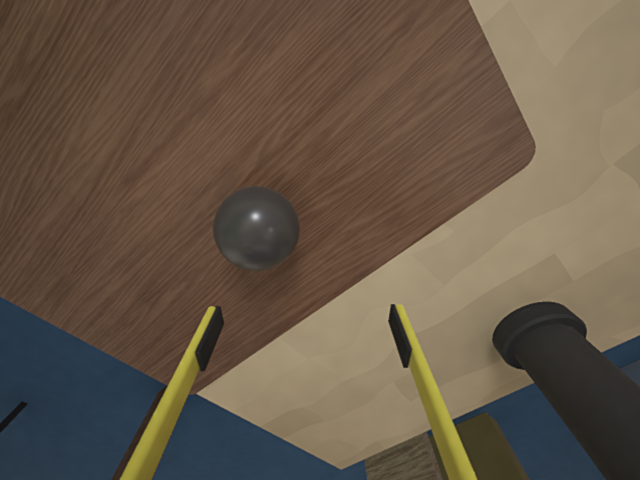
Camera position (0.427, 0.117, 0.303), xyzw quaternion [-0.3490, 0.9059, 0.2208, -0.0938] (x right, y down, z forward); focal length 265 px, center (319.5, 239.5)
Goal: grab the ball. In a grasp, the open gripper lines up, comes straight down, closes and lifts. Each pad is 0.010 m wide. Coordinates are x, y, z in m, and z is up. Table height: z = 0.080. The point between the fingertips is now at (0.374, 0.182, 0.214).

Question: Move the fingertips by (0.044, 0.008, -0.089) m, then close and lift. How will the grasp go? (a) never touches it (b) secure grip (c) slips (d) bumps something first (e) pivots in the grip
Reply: c

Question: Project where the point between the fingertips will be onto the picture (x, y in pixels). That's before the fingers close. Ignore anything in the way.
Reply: (255, 198)

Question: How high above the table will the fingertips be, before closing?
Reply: 0.045 m

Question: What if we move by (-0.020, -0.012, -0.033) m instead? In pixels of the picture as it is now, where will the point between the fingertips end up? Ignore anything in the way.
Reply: (348, 277)

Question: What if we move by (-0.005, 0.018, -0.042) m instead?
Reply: (295, 286)

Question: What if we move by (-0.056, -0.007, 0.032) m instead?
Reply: (421, 429)

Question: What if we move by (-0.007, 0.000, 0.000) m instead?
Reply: (318, 321)

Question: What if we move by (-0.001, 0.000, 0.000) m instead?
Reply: (308, 314)

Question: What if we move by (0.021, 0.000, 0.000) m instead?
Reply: (268, 288)

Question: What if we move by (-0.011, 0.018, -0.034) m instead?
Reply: (301, 299)

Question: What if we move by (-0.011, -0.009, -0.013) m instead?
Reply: (335, 297)
